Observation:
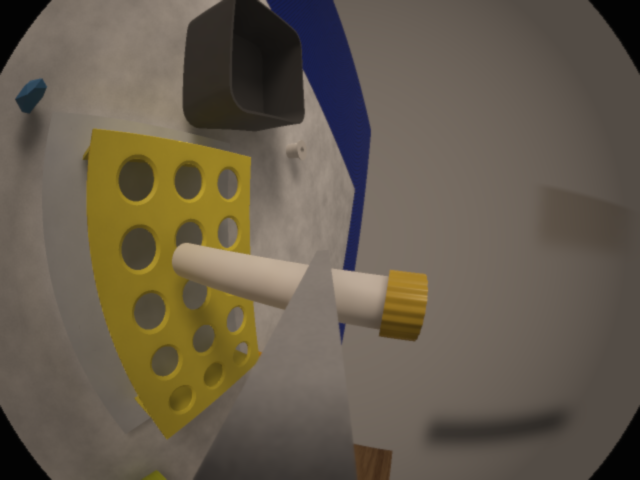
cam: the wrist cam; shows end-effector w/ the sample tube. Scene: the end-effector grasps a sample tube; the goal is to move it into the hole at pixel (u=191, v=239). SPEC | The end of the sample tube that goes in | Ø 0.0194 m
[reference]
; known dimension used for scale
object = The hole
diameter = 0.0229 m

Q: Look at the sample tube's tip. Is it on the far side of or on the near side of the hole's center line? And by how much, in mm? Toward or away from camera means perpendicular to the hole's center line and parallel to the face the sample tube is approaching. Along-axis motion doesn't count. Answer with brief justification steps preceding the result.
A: Tip at (184, 259), hole at (191, 239)
Gap along the axis ≈ 11.9 mm
Pushed straight in, it lands at (174, 257)
Its miss has a component of 13.9 px to the near side
Scale that way ≈ 1.27 px/mm
Offset = 13.9 / 1.27 = 10.9 mm
Answer: 10.9 mm to the near side
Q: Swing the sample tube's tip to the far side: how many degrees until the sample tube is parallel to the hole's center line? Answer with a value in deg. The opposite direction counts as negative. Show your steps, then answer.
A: If it were straight, the sample tube would be seen about 36° from end-on
It's seen about 38° from end-on
Its tail end leans 38 - 36 = 2° to the far side, so its tip points to the near side
Answer: +2
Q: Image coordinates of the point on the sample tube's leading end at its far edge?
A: (195, 261)
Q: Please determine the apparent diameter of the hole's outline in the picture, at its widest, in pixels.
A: 36
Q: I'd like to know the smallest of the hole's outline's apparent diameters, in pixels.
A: 27
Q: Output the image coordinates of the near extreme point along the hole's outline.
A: (177, 236)
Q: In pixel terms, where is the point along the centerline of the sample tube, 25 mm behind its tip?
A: (213, 268)
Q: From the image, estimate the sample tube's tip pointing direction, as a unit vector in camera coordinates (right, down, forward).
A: [-0.94, -0.11, 0.32]
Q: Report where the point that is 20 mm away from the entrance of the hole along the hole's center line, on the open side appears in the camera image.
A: (210, 242)
